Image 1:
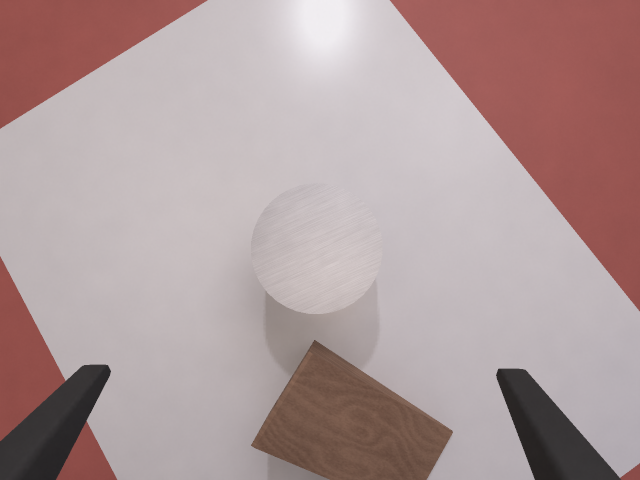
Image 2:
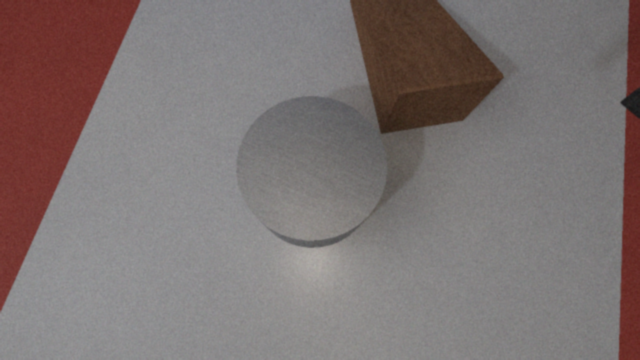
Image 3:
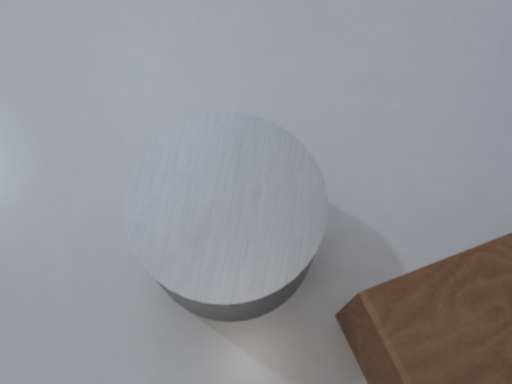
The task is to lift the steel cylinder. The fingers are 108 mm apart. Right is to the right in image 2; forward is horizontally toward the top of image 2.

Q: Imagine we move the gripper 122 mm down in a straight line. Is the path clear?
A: No
